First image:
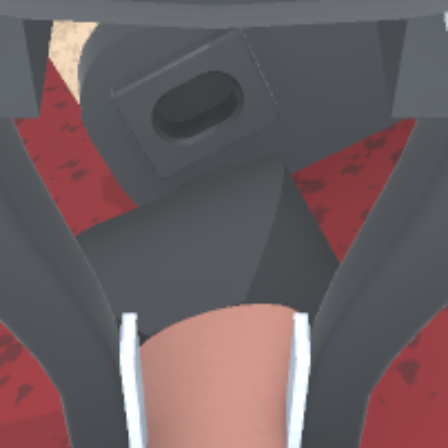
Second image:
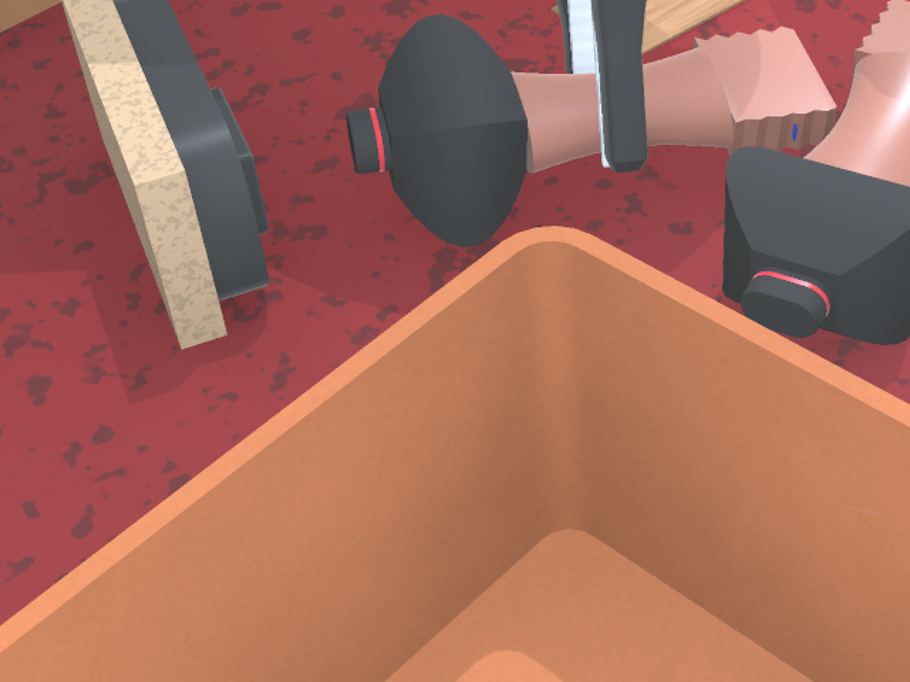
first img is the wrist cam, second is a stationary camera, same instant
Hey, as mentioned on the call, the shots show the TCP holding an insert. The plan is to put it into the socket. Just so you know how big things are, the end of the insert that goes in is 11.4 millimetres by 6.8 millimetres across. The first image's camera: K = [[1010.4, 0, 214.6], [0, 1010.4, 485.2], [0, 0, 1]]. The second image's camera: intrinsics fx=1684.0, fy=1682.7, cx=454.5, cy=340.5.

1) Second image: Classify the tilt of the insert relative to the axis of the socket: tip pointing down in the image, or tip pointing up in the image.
Up
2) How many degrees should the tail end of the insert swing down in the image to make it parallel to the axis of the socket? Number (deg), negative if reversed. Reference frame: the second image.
-9.3
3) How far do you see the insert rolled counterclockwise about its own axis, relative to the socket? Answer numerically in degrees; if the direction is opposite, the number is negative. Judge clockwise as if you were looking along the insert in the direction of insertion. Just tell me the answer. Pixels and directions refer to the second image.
+2.2
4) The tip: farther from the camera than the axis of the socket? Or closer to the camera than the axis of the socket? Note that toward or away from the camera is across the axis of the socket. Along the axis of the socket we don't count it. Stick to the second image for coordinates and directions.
Farther
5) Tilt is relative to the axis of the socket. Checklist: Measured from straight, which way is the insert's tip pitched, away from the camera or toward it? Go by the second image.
The tip is pitched 5.7° away from the camera.
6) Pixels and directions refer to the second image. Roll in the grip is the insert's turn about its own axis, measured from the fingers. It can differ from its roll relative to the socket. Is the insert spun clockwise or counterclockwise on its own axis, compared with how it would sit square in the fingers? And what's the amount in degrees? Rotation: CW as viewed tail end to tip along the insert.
27.0° counterclockwise
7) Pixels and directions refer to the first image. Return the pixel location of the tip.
(215, 191)
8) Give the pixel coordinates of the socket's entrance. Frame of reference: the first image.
(197, 109)
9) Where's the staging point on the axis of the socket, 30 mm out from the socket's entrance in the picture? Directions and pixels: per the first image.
(227, 236)
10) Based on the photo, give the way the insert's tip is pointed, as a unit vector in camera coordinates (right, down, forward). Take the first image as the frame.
[0.00, -0.84, 0.55]
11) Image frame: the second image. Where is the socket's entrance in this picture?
(244, 158)
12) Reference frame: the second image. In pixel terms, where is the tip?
(351, 143)
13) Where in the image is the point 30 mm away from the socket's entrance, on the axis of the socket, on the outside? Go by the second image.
(430, 103)
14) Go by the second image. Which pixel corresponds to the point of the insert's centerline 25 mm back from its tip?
(510, 122)
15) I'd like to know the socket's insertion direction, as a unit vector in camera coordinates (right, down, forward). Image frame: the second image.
[-0.93, 0.31, -0.19]
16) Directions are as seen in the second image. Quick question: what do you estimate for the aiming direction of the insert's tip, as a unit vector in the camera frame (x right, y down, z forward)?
[-0.98, 0.14, -0.12]
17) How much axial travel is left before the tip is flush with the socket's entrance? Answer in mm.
16.5 mm
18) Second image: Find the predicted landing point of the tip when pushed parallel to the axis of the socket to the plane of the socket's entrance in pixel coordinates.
(249, 173)
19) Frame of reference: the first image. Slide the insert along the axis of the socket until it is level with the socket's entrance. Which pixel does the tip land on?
(199, 126)
